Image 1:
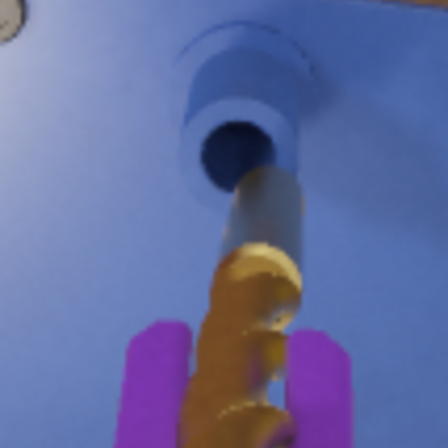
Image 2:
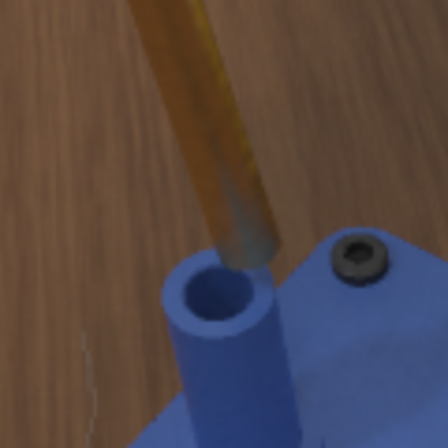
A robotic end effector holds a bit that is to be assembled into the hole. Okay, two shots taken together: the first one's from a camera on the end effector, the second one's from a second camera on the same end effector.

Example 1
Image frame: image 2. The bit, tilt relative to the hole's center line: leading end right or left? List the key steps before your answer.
Leading end at (250, 251)
20 mm back along its center line: (191, 79)
If it were straight, that would be at (218, 82)
The difference has a component of 25.4 px left
At about 12.17 px/mm, that's 25.4 / 12.17 = 2.1 mm
Its back end leans asin(2.1 / 20) = 6° that way, so its leading end points right
So: Right
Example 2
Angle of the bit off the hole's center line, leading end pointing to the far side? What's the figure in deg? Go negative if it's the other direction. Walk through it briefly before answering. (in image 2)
If it were straight, the bit would be seen about 43° from end-on
It's seen about 46° from end-on
Its back end leans 46 - 43 = 3° to the far side, so its leading end points to the near side
So: -3
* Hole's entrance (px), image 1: (238, 157)
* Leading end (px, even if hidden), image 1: (269, 200)
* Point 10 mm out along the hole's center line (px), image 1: (236, 191)
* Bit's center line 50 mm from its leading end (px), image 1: (248, 349)
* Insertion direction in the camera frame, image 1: [0.07, -0.06, 1.00]
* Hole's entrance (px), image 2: (218, 291)
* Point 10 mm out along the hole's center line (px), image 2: (201, 213)
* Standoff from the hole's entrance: 3.9 mm
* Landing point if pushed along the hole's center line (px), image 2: (256, 281)
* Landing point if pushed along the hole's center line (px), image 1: (269, 187)
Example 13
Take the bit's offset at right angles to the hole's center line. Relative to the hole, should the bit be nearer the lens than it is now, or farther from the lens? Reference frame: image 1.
Nearer
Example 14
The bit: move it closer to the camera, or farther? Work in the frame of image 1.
Closer
